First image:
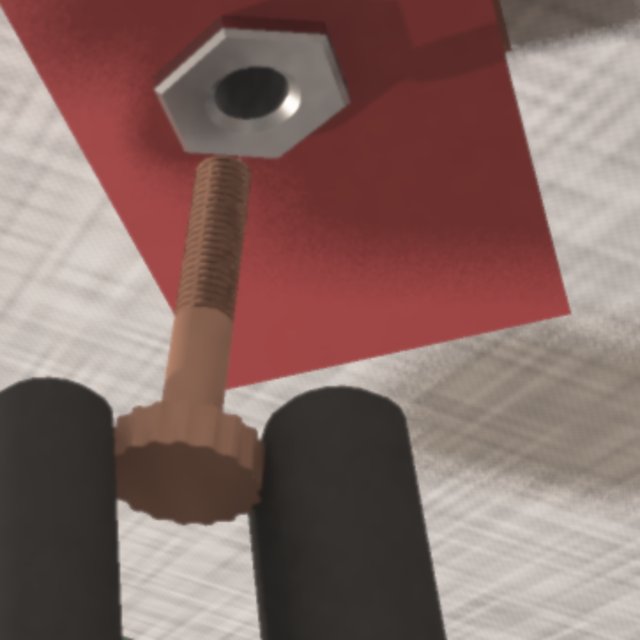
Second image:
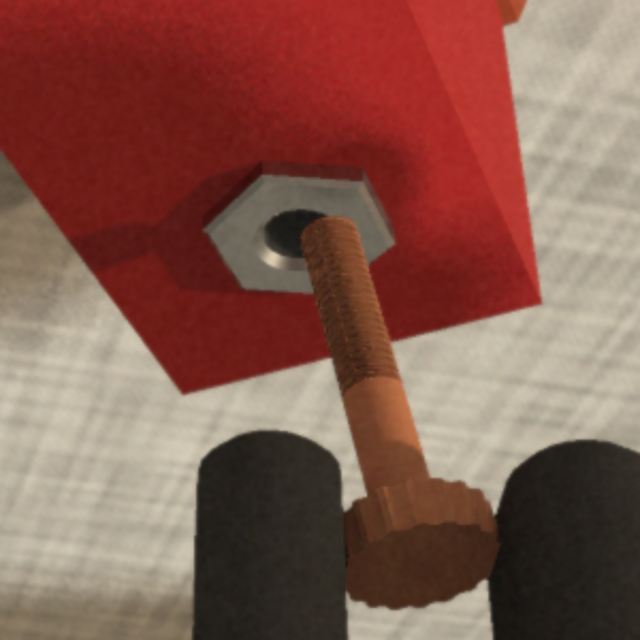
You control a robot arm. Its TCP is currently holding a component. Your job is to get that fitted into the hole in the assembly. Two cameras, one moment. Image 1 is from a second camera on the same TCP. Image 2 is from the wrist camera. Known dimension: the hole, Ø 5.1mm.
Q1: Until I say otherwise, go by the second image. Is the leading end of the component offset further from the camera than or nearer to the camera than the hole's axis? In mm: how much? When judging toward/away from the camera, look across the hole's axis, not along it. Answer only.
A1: 4.0 mm nearer
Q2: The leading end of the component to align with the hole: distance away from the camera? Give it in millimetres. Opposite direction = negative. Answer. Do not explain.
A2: 4.0
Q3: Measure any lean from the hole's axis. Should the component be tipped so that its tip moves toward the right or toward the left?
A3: Its tip should move toward the right.
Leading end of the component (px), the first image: [223, 173]
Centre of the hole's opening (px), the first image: [252, 100]
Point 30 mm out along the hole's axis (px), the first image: [298, 452]
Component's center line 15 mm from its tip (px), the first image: [201, 335]
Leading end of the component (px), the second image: [328, 234]
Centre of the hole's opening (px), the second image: [298, 241]
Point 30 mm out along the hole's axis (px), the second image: [308, 604]
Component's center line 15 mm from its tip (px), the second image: [376, 406]
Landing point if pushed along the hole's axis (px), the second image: [326, 200]
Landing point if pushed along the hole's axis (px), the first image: [220, 141]
